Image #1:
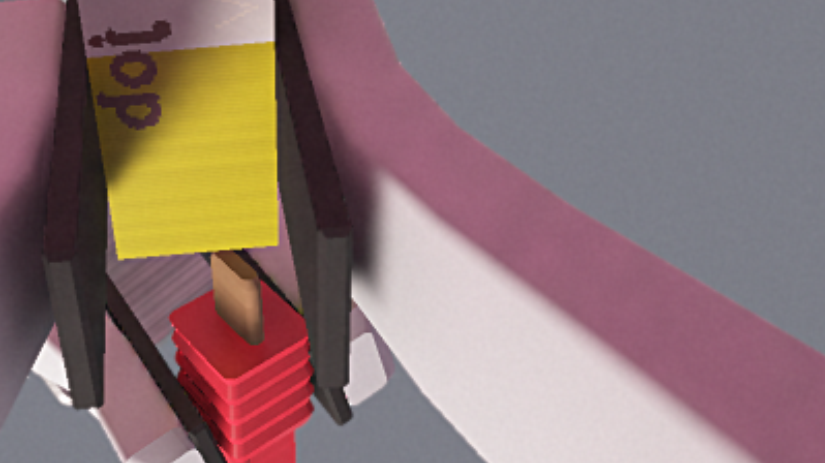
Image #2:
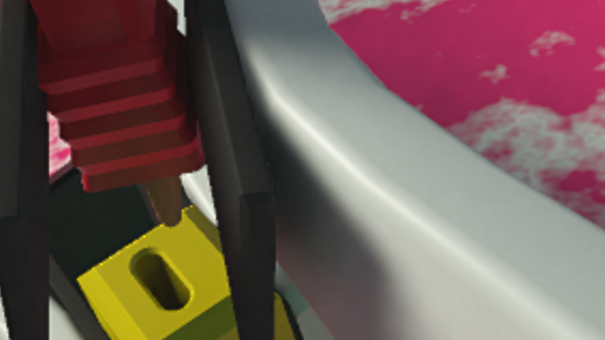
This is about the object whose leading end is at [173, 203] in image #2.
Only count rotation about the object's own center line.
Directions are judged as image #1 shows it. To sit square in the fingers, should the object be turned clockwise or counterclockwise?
Clockwise
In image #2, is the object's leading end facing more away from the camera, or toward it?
Away
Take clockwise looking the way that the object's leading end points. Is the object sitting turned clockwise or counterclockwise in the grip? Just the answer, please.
Clockwise
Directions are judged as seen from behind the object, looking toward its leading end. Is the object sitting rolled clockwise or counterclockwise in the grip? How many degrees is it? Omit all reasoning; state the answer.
Clockwise, 7°
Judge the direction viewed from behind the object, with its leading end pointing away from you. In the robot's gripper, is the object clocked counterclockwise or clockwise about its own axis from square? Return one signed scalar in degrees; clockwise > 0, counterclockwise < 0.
7
